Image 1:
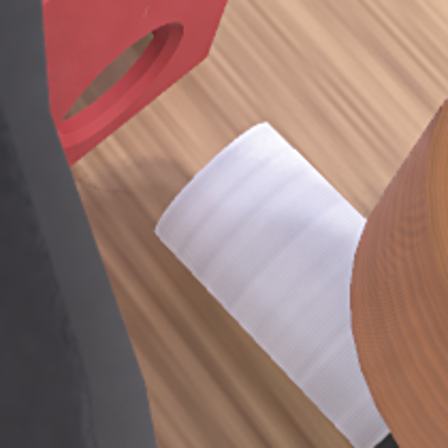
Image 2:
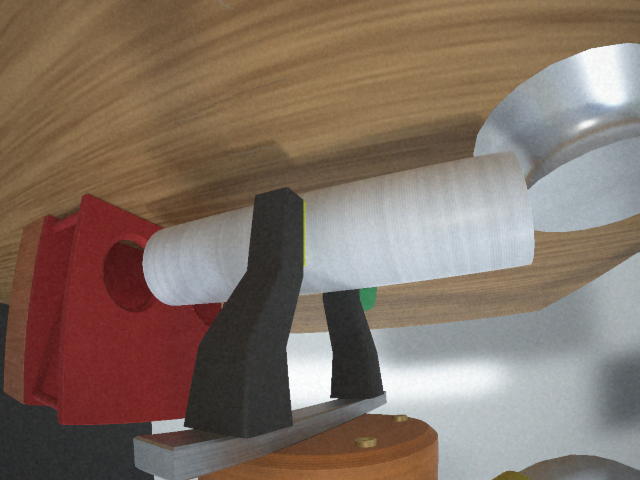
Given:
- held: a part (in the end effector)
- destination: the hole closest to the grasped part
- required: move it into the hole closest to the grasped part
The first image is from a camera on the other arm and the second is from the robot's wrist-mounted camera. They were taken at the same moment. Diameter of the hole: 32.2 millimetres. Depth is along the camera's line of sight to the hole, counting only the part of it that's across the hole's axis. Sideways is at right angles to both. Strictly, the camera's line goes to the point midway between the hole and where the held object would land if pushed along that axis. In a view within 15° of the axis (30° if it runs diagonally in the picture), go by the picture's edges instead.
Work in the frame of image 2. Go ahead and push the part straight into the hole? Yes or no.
Yes. It's lined up and straight, so push it straight in.
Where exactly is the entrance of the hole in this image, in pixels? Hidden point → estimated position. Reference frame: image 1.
(120, 85)
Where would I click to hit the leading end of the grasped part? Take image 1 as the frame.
(212, 179)
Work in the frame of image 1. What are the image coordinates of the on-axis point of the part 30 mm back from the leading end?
(323, 292)
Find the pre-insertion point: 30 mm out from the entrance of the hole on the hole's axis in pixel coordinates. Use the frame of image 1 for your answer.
(223, 191)
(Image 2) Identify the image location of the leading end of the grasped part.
(172, 266)
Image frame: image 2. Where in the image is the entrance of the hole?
(134, 272)
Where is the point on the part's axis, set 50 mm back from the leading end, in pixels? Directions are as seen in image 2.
(275, 249)
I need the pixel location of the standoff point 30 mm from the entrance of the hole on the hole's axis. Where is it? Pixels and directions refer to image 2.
(178, 265)
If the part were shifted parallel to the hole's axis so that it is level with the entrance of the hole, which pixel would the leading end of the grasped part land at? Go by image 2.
(134, 273)
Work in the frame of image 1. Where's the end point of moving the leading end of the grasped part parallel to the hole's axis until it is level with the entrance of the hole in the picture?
(120, 85)
